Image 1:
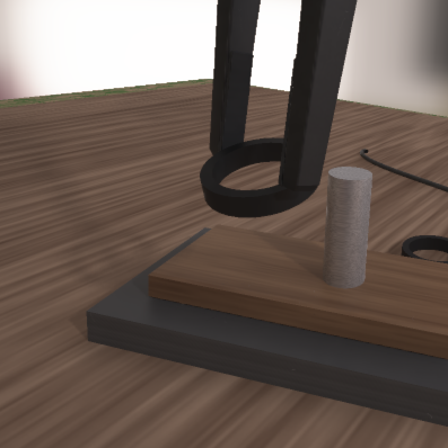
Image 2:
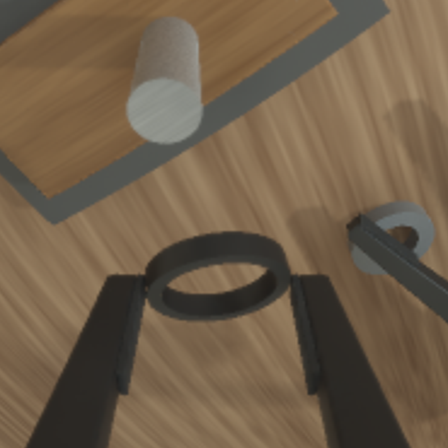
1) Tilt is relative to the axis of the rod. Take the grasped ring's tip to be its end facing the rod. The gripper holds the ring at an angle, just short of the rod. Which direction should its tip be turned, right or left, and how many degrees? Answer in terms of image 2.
Right, 6 degrees

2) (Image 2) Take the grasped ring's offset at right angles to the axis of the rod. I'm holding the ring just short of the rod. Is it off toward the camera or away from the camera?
It's off away from the camera.

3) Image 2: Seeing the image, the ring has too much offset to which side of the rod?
The right

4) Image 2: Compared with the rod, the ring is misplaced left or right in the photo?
Right

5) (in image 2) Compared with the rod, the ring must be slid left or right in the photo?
Left

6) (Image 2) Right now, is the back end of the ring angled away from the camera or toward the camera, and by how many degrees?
Away from the camera, 15 degrees

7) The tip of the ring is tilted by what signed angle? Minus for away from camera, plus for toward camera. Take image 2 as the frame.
+15°

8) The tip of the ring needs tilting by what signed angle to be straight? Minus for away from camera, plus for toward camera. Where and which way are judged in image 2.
-15°
